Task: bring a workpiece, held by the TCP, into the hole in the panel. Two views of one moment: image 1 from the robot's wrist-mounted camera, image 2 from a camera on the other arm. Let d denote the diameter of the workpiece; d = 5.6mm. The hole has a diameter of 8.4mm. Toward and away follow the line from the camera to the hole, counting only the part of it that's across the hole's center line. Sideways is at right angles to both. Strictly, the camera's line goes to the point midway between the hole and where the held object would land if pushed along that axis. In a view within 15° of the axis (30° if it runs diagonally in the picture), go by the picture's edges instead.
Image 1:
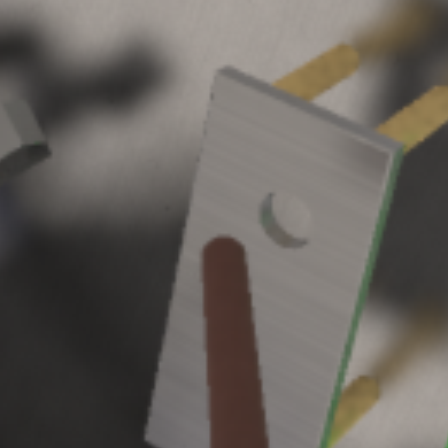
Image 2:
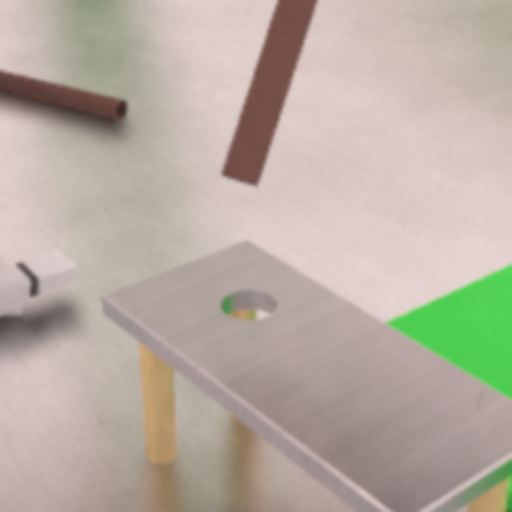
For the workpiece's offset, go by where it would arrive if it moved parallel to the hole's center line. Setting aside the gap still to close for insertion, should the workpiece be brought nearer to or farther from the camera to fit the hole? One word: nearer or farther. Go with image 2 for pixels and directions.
nearer
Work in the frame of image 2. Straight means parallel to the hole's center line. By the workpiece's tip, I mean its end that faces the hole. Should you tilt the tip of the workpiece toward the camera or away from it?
away
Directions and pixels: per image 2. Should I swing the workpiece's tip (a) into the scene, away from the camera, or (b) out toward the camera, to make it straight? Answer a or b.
a
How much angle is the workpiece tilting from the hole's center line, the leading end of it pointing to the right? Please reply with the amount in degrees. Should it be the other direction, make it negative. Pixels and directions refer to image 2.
-18
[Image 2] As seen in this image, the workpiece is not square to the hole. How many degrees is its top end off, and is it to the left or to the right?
18 degrees, to the right
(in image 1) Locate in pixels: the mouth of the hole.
[285, 220]
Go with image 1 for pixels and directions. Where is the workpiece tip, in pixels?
[223, 256]
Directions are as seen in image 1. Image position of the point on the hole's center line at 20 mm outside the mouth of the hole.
[206, 279]
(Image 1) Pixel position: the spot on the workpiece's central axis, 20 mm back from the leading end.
[229, 328]
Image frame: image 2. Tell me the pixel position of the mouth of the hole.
[248, 304]
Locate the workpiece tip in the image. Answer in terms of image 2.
[239, 180]
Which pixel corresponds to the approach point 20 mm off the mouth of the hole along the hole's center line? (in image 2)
[247, 184]
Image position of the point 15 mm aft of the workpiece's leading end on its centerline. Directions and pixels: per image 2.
[271, 81]
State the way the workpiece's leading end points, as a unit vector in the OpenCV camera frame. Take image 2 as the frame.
[-0.30, 0.95, -0.05]
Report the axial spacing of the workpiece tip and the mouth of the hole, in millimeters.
18.9
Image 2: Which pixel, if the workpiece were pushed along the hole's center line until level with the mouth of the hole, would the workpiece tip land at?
[240, 292]
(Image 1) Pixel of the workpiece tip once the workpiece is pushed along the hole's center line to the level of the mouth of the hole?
[298, 202]
